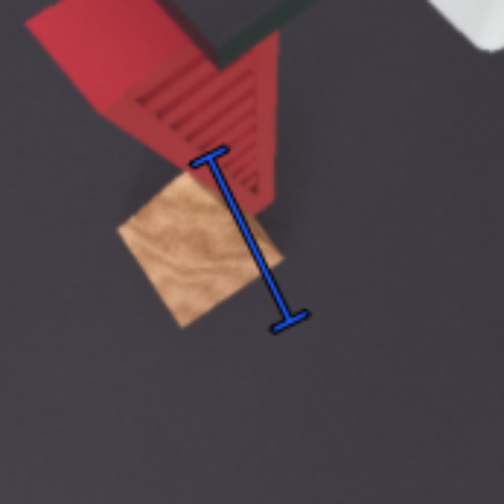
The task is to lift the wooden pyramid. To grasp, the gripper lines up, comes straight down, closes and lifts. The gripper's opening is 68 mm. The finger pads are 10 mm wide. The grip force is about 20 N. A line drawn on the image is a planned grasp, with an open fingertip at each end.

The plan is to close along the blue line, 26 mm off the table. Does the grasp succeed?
Yes
